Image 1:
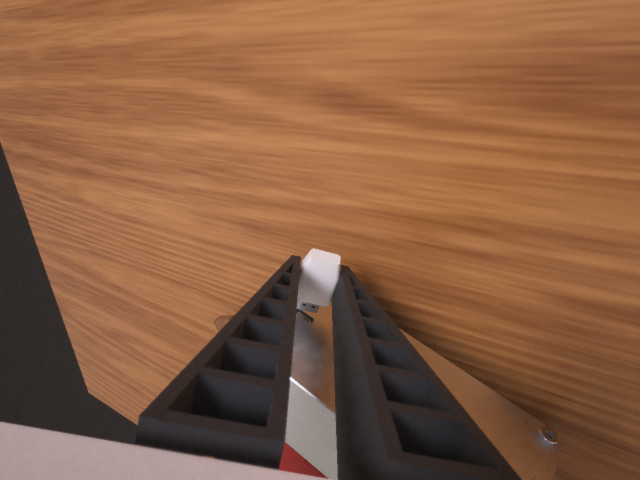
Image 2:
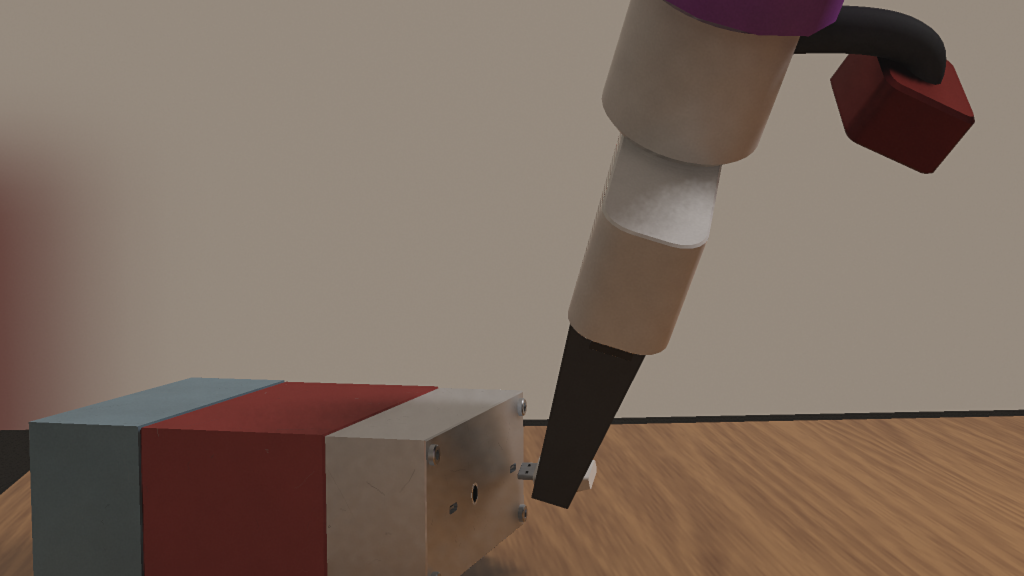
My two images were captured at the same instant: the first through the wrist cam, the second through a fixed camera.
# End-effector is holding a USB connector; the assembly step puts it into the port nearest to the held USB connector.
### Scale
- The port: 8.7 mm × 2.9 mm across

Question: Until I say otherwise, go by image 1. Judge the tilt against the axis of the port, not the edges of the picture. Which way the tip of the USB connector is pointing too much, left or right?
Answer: It points too much to the left.
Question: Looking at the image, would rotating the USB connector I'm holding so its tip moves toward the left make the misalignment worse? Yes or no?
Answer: Yes
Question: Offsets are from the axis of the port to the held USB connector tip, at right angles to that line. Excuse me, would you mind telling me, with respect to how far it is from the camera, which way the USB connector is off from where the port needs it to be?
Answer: Too far from the camera
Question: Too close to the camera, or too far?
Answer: Too far.
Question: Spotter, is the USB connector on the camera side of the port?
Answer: No
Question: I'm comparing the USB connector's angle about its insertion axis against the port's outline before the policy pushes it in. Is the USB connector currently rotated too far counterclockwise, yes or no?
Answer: Yes.
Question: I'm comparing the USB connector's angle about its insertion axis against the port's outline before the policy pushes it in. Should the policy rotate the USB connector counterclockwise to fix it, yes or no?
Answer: No.
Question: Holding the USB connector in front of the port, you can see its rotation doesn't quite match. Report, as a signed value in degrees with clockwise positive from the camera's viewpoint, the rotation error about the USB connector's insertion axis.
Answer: -32 degrees
